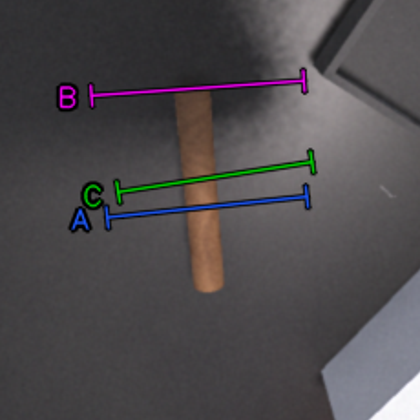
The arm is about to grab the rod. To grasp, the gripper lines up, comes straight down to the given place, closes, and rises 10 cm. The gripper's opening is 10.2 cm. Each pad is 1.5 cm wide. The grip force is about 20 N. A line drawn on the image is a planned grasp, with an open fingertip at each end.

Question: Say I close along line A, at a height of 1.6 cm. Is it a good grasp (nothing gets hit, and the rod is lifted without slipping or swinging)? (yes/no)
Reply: no
